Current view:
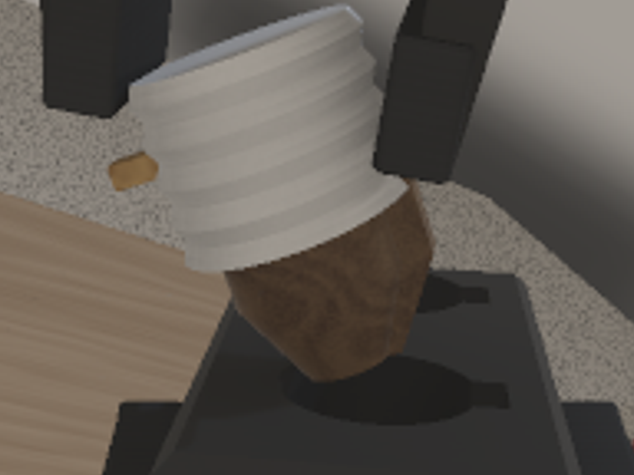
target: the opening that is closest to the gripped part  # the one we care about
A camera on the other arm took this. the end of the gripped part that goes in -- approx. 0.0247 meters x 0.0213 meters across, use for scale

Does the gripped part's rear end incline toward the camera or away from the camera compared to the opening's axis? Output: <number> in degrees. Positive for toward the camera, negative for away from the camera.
0
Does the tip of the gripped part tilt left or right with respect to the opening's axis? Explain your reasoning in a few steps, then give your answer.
Tip at (349, 362)
30 mm back along its center line: (268, 127)
If it were straight, that would be at (364, 115)
The difference has a component of 95.5 px left
At about 8.73 px/mm, that's 95.5 / 8.73 = 10.9 mm
Its rear end leans asin(10.9 / 30) = 21° that way, so its tip points right
Answer: Right
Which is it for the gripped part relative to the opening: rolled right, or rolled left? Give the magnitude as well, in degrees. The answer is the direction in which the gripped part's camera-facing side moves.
Left, 4 degrees
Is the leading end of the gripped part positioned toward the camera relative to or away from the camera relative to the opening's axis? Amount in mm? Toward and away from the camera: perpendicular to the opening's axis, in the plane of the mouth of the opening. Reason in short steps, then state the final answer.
Tip at (349, 362), opening at (377, 386)
Gap along the axis ≈ 2.0 mm
Pushed straight in, it lands at (348, 378)
Its miss has a component of 5.7 px away from the camera
Scale that way ≈ 2.9 px/mm
Offset = 5.7 / 2.9 = 2.0 mm
Answer: Away, 2.0 mm
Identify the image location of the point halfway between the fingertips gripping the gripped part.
(261, 112)
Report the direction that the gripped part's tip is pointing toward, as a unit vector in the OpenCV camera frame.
[0.33, 0.91, 0.26]
